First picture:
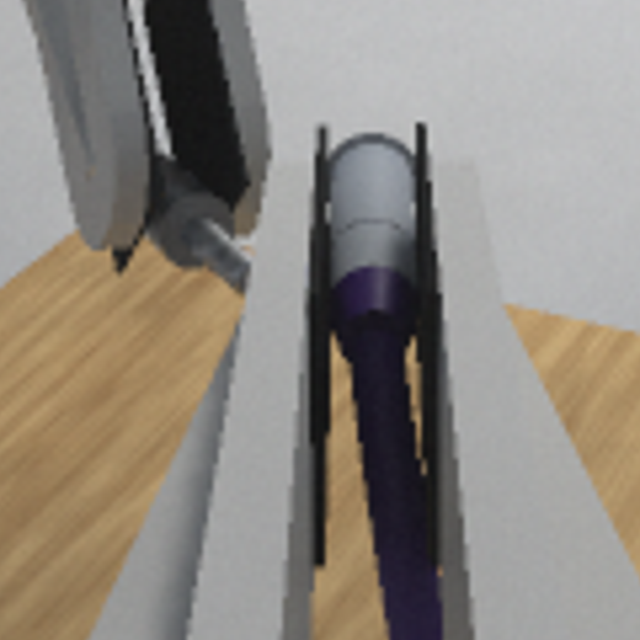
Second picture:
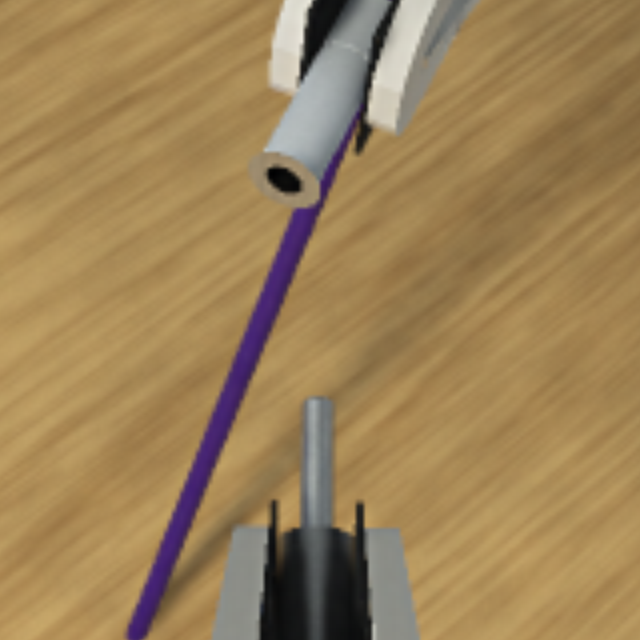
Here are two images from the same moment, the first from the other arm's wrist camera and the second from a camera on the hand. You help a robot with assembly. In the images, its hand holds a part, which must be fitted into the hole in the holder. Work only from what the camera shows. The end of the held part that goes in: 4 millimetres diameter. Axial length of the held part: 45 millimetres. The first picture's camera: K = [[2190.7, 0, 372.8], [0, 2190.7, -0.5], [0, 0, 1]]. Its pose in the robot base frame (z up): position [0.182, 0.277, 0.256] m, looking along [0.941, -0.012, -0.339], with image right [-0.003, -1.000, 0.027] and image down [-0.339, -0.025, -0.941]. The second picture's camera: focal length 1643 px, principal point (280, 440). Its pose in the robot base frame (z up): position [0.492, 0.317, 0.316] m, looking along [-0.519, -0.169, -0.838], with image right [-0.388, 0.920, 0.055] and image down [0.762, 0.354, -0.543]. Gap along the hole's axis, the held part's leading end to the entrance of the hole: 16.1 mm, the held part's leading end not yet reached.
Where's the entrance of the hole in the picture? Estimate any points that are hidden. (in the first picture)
(372, 180)
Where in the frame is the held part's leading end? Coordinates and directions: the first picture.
(251, 280)
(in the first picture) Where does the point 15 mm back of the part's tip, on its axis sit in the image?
(205, 239)
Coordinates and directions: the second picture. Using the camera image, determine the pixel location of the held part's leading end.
(318, 400)
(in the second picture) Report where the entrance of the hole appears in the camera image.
(284, 180)
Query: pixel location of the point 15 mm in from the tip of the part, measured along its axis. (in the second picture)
(316, 515)
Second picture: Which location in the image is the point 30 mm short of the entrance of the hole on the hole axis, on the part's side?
(176, 379)
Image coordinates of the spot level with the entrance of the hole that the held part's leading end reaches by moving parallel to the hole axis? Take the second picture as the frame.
(366, 299)
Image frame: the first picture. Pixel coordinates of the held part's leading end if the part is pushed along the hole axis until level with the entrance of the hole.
(243, 348)
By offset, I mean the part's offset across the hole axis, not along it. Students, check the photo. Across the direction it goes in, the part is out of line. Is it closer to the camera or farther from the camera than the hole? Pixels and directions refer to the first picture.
Farther
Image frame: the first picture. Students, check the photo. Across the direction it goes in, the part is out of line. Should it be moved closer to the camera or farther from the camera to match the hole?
Closer
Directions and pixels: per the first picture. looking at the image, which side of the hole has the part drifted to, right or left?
left
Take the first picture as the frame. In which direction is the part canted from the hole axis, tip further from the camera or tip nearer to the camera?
Nearer
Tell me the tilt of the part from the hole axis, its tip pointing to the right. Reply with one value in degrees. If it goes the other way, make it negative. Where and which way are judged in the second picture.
-23
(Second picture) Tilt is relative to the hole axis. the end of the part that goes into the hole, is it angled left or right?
left
